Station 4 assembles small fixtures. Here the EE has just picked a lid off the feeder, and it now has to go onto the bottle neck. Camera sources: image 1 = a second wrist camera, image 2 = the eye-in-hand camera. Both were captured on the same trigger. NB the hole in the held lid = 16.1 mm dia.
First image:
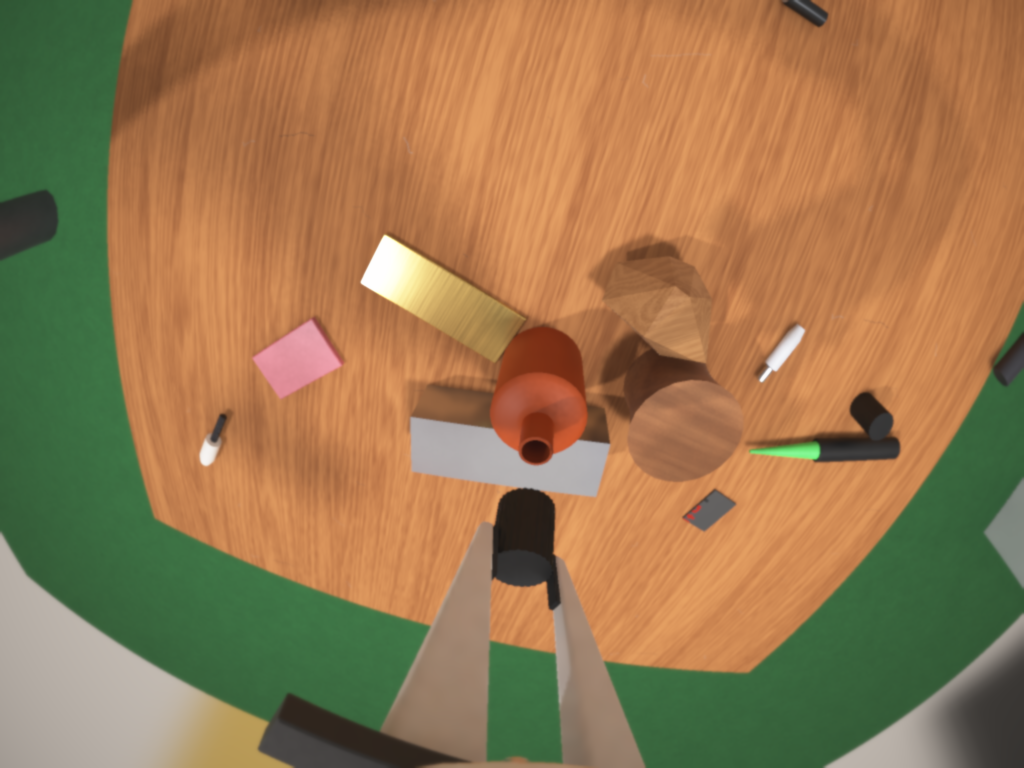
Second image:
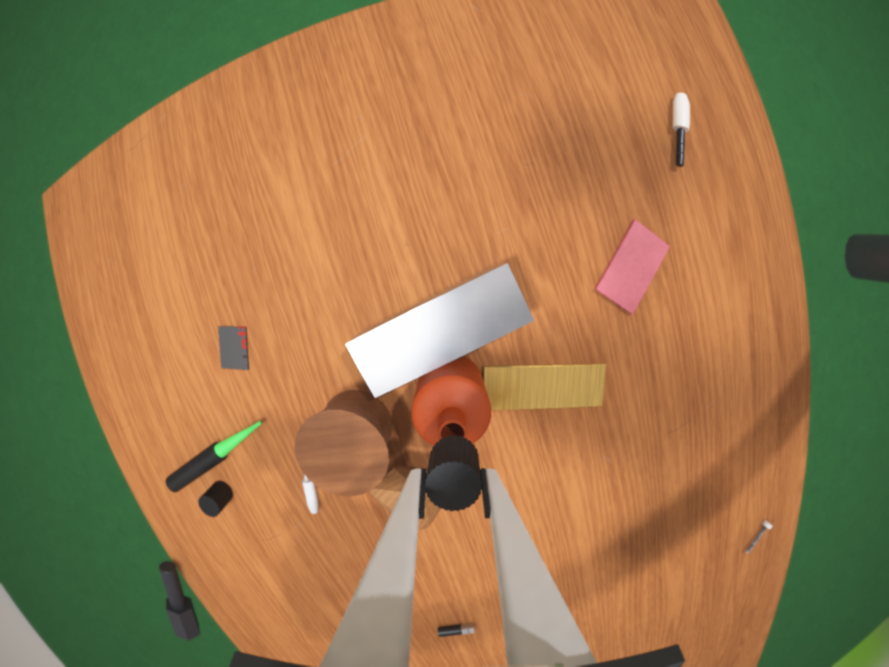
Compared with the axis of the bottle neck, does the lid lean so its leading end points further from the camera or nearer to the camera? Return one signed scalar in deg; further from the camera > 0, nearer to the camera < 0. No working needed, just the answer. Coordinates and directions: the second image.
4
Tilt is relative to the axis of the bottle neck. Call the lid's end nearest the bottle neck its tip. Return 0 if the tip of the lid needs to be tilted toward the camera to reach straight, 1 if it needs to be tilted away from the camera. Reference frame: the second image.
0
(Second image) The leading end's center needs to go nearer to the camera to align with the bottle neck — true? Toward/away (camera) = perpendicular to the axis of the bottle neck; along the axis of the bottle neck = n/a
no
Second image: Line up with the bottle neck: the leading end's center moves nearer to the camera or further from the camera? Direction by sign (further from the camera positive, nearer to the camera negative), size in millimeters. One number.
2.7
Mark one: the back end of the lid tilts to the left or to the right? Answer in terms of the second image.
left
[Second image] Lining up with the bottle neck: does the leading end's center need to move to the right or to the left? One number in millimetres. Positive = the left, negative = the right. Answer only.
0.3
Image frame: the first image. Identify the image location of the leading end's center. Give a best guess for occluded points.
(526, 508)
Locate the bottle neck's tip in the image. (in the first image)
(535, 451)
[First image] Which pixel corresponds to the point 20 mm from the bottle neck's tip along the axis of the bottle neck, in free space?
(533, 483)
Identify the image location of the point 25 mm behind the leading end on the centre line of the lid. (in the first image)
(520, 564)
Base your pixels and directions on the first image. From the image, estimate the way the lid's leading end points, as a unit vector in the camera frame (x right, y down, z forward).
[0.10, -0.53, 0.84]
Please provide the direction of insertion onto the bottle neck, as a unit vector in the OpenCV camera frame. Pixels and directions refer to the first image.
[0.09, -0.46, 0.88]
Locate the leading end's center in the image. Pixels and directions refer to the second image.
(454, 457)
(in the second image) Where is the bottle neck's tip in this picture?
(452, 433)
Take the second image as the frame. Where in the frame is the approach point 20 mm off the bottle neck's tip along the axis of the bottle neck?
(453, 451)
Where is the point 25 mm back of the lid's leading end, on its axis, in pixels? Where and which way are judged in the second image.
(453, 484)
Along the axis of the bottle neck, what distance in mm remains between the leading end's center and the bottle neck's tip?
31.5 mm
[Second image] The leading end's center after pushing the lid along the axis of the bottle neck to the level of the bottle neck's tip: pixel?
(452, 428)
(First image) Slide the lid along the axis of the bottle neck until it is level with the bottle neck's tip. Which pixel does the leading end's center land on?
(531, 456)
